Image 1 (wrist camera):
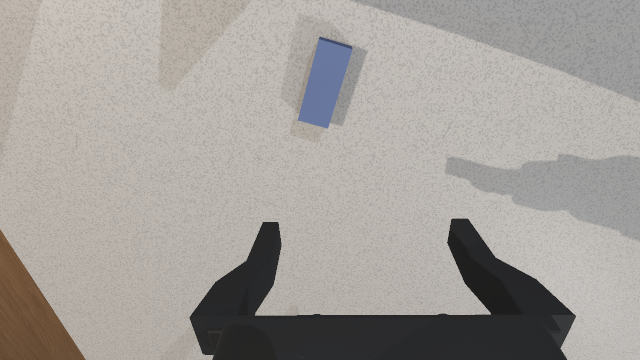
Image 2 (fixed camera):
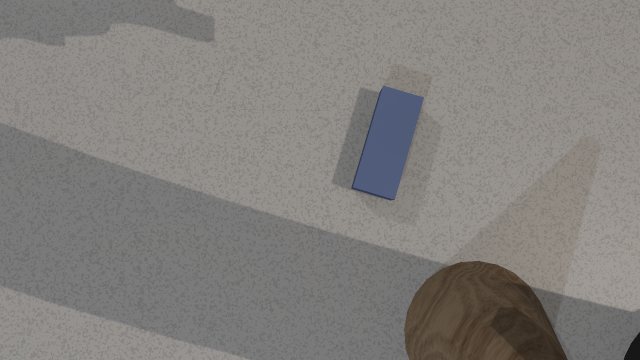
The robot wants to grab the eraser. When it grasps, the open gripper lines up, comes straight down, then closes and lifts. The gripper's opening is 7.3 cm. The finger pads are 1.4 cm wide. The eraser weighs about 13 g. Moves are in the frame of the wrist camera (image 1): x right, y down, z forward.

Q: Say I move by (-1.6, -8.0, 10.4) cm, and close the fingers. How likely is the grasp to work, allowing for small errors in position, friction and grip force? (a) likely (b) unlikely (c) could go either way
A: a
